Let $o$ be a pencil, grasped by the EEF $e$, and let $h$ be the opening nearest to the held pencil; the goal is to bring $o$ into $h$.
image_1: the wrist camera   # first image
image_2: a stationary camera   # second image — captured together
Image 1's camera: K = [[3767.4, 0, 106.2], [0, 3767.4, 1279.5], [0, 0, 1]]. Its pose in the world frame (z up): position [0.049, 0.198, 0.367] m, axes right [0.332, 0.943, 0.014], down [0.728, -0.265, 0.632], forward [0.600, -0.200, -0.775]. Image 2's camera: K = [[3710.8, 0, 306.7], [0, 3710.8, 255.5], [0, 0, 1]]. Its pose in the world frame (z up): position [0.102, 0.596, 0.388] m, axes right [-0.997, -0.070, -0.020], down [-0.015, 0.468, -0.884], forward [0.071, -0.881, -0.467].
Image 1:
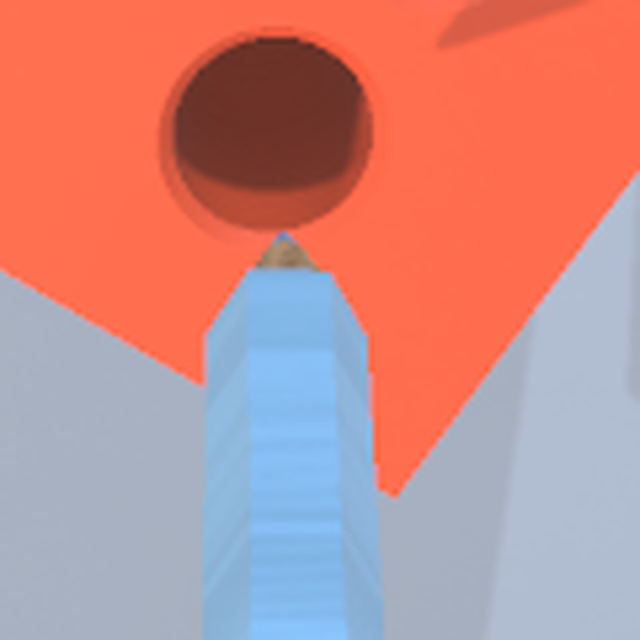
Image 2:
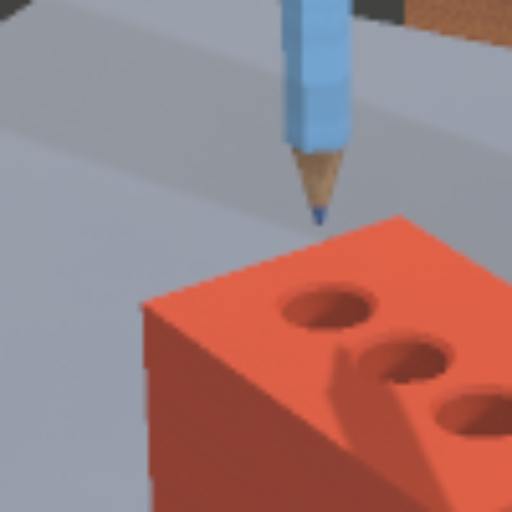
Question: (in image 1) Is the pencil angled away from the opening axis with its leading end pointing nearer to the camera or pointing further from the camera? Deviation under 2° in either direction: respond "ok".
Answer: ok
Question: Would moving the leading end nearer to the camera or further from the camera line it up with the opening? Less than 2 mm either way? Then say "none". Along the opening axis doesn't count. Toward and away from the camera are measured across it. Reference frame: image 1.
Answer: none
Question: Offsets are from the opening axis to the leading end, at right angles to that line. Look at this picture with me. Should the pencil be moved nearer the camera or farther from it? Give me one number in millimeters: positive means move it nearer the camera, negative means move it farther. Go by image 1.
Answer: +0.8 mm
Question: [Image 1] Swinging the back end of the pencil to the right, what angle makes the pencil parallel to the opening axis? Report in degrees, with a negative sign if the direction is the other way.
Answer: 2
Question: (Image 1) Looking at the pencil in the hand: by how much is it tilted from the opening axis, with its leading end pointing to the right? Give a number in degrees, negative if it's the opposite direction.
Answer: 2
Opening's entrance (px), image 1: x=273, y=142
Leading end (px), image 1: x=284, y=239
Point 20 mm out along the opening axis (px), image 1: x=292, y=293
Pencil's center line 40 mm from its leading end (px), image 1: x=292, y=610
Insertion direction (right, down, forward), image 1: [-0.01, -0.63, 0.77]
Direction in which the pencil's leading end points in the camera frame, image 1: [0.03, -0.64, 0.77]
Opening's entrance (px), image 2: x=326, y=305
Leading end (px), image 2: x=319, y=224
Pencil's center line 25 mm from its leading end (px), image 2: x=316, y=41
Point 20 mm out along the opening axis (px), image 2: x=323, y=164
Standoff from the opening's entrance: 11.4 mm
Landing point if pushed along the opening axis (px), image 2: x=321, y=304
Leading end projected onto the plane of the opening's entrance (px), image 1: x=274, y=154
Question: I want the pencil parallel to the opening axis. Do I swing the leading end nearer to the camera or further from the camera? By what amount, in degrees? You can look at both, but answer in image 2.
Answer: Further, 2°
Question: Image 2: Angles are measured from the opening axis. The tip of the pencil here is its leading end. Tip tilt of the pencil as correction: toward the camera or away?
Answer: As correction, the tip should be tilted 2° away from the camera.
